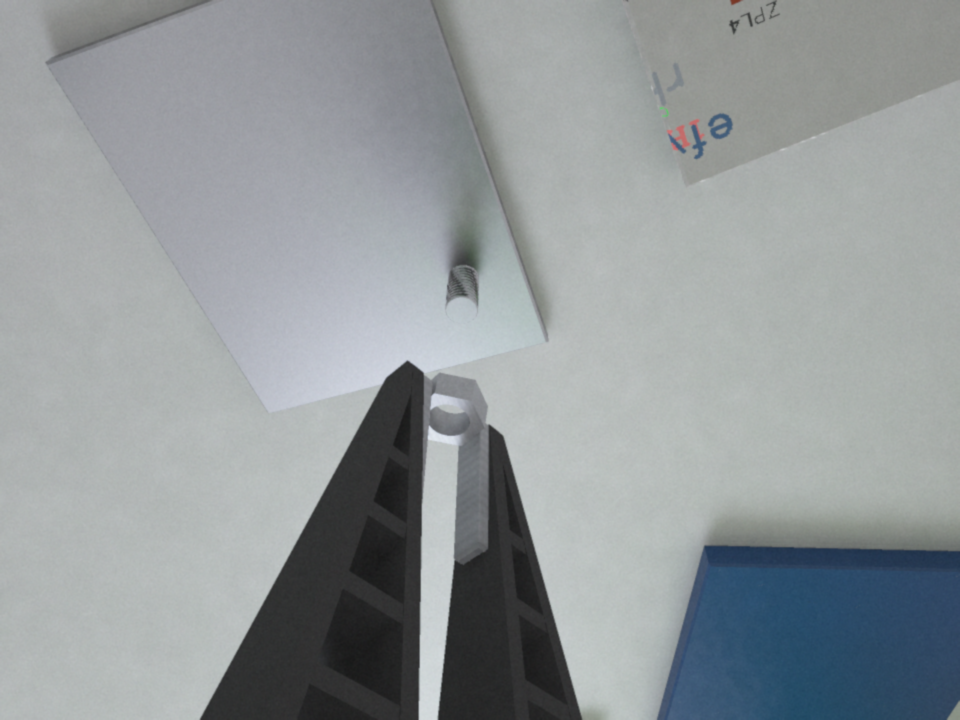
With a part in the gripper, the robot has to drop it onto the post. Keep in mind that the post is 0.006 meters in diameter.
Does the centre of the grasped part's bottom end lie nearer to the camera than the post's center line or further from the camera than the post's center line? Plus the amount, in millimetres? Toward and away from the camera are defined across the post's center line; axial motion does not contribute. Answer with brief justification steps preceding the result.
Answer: Leading end at (453, 397), post at (461, 310)
Gap along the axis ≈ 23.4 mm
Pushed straight on, it lands at (458, 313)
Its miss has a component of 2.8 px further from the camera
Scale that way ≈ 4.73 px/mm
Offset = 2.8 / 4.73 = 0.6 mm
Answer: further, 0.6 mm

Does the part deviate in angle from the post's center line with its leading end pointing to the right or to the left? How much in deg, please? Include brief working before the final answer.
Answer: Leading end at (453, 397)
10 mm back along its center line: (443, 443)
If it were straight, that would be at (450, 441)
The difference has a component of 6.5 px to the left
At about 6.9 px/mm, that's 6.5 / 6.9 = 0.9 mm
Its tail end leans asin(0.9 / 10) = 5° that way, so its leading end points to the right
Answer: right, 5 degrees

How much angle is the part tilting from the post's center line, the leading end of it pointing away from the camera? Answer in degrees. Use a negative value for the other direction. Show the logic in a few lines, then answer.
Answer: Leading end at (453, 397)
10 mm back along its center line: (443, 443)
If it were straight, that would be at (450, 441)
The difference has a component of 2.3 px further from the camera
At about 5.09 px/mm, that's 2.3 / 5.09 = 0.5 mm
Its tail end leans asin(0.5 / 10) = 3° that way, so its leading end points nearer to the camera
Answer: -3

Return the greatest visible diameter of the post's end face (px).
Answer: 33 px

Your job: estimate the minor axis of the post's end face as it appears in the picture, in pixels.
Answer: 27 px

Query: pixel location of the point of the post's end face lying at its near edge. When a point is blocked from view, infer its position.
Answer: (462, 296)

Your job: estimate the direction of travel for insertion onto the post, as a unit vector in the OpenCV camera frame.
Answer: [0.01, -0.61, 0.79]

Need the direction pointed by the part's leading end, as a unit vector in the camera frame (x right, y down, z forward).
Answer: [0.11, -0.64, 0.76]
